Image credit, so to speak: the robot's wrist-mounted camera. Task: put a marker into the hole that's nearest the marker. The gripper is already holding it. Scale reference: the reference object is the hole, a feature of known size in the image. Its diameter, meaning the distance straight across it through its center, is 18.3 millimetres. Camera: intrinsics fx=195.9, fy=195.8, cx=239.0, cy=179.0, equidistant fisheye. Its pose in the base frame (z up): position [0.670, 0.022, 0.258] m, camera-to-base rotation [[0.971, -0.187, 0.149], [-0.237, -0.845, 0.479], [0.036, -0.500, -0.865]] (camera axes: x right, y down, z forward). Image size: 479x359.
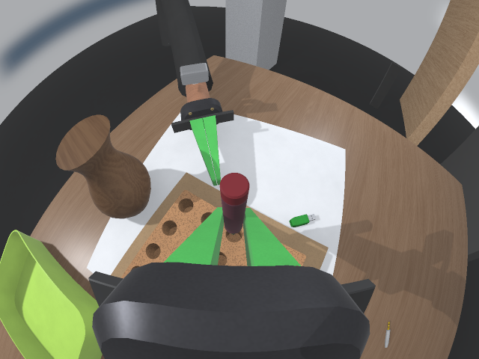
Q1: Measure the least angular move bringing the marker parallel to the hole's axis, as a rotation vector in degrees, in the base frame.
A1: [0, 0, 0]
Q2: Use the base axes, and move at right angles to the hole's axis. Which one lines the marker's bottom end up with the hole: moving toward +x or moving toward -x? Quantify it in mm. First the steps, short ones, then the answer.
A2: Move to the right ≈ 1.0 mm, along [0.97, -0.24, 0.00]
Move toward the bottom of the picture ≈ -0.4 mm, along [-0.24, -0.97, 0.00]
x: 1.0 × 0.97 + -0.4 × -0.24 = 1.1 mm
=> +x, 1.1 mm
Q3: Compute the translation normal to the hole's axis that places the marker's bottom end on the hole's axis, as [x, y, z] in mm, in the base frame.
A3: [1.0, 0.2, 0.0]
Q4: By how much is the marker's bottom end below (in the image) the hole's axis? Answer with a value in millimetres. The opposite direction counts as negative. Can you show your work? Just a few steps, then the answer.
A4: Bottom at (233, 234), hole at (234, 234)
Gap along the axis ≈ 3.3 mm
Pushed straight in, it lands at (233, 234)
Its miss has a component of 0.4 px toward the bottom of the picture
Scale that way ≈ 0.88 px/mm
Offset = 0.4 / 0.88 = 0.5 mm
=> 0.5
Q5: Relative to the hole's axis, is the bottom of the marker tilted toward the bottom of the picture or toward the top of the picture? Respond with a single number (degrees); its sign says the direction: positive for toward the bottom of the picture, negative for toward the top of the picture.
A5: 0
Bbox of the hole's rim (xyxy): [225, 226, 242, 242]
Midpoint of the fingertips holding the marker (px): (233, 216)
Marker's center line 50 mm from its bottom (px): (233, 219)
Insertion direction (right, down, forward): [-0.04, 0.50, 0.87]
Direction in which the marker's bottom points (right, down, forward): [-0.04, 0.50, 0.87]
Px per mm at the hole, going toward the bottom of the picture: 0.9
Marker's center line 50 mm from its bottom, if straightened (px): (233, 219)
